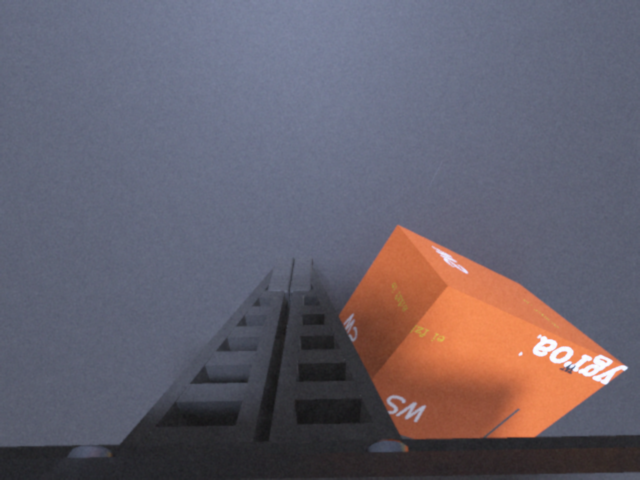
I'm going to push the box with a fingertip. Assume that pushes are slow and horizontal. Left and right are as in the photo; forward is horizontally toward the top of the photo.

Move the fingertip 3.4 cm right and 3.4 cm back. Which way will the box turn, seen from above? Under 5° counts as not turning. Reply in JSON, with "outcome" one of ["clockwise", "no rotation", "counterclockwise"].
{"outcome": "counterclockwise"}

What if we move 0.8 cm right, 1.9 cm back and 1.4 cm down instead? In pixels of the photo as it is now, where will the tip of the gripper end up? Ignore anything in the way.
[318, 290]

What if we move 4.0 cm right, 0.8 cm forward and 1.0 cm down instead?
[396, 238]
